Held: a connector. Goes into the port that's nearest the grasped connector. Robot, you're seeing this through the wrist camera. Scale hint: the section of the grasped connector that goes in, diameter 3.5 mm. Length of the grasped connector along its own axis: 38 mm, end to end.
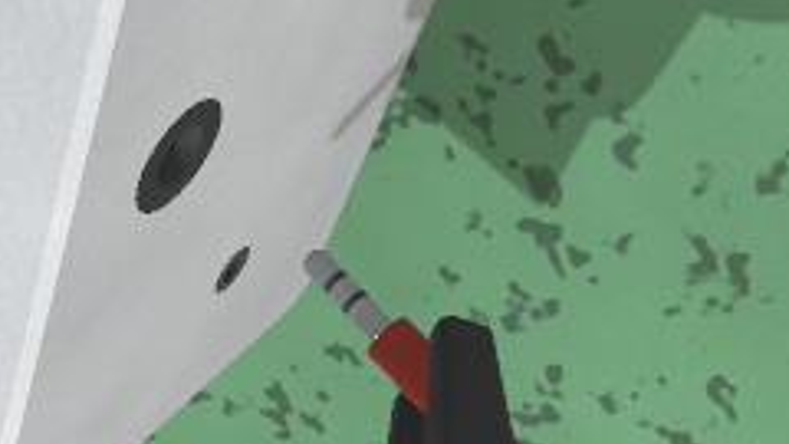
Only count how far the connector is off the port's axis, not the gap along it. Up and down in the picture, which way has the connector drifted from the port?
Up
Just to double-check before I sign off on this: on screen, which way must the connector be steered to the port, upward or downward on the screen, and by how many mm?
Downward, 7 mm
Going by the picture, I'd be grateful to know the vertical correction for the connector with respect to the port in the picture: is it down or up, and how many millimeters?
Down, 7 mm
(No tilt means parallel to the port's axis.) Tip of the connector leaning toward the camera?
No
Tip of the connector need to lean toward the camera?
Yes
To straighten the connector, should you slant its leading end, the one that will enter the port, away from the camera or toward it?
toward
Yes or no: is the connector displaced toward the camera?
Yes
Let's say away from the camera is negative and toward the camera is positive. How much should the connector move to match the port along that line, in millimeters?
-5 mm
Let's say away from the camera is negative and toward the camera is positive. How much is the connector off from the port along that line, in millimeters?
+5 mm
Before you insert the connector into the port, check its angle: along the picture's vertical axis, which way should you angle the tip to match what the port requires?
Down
